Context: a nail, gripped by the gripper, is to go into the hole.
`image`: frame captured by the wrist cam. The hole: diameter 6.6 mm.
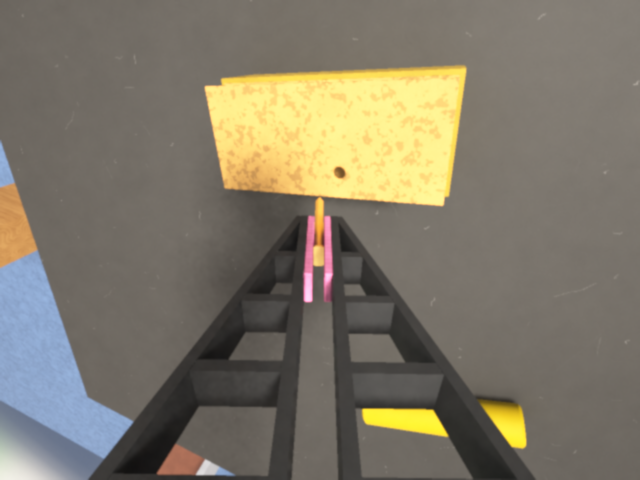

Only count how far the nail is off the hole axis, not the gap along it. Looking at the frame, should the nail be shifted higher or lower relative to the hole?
Higher
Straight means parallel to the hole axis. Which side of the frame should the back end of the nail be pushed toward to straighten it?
Left
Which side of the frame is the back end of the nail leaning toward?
Right
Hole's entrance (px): (338,173)
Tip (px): (319,197)
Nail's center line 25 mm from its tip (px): (319,221)
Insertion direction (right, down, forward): [0.33, -0.47, 0.82]
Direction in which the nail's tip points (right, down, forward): [0.01, -0.50, 0.86]
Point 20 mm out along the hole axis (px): (326,186)
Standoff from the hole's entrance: 18 mm
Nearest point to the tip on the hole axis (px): (327,185)
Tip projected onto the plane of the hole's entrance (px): (330,185)
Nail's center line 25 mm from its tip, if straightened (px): (300,219)
